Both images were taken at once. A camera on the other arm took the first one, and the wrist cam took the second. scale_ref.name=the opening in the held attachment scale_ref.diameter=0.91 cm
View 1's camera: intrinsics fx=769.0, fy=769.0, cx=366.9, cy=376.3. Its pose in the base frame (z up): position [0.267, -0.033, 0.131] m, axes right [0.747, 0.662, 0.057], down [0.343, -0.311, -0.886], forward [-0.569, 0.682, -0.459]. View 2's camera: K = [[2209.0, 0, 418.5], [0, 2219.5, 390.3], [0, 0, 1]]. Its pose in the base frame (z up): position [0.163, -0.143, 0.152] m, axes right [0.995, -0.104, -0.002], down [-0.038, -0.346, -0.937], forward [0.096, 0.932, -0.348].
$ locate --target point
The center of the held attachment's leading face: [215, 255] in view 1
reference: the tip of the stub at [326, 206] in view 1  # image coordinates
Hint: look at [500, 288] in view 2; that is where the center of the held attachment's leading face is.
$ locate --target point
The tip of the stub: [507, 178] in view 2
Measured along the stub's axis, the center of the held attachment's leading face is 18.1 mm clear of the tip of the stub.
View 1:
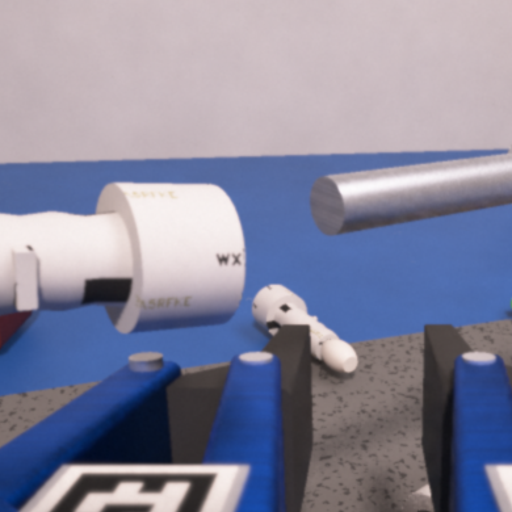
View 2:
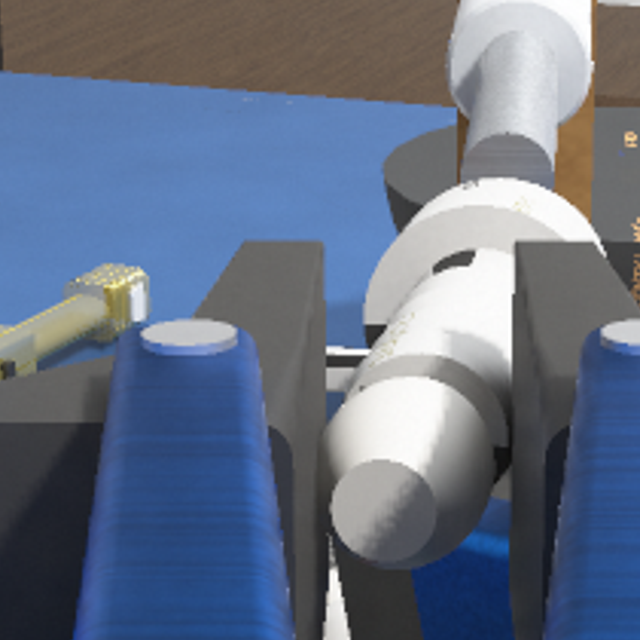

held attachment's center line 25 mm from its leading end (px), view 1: [12, 263]
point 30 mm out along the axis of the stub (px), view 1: [126, 236]
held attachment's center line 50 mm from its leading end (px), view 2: [411, 458]
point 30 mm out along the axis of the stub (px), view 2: [496, 281]
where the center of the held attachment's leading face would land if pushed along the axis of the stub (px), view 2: [506, 227]
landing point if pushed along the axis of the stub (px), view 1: [325, 236]

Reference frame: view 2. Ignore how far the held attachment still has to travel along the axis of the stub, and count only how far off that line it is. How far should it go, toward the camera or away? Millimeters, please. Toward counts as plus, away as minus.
+4.4 mm

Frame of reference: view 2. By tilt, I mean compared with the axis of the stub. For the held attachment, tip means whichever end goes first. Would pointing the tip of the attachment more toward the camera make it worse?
No

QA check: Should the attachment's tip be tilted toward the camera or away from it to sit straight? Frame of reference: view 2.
The tip should be tilted 5° toward the camera.

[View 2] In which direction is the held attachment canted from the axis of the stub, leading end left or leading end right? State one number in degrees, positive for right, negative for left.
5

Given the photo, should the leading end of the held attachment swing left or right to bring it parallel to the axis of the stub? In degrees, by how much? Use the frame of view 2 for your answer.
left, 5 degrees
